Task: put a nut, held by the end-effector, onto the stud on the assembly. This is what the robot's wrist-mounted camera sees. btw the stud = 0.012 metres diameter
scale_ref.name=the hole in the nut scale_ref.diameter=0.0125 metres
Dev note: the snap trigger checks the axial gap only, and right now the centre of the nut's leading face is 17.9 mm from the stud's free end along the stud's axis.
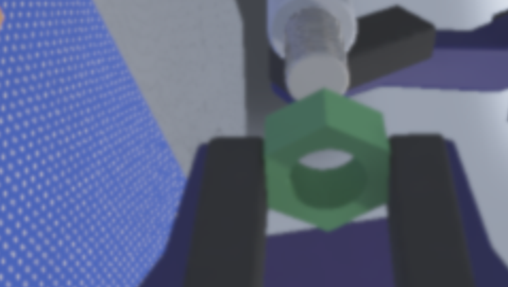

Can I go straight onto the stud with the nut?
Yes. It's lined up and straight, so push it straight on.
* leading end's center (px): (324, 140)
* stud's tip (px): (317, 81)
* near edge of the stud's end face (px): (314, 54)
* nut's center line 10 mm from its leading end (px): (327, 179)
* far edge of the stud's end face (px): (320, 106)
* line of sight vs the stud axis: 33.6 degrees
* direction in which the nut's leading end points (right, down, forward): [-0.05, -0.59, 0.80]
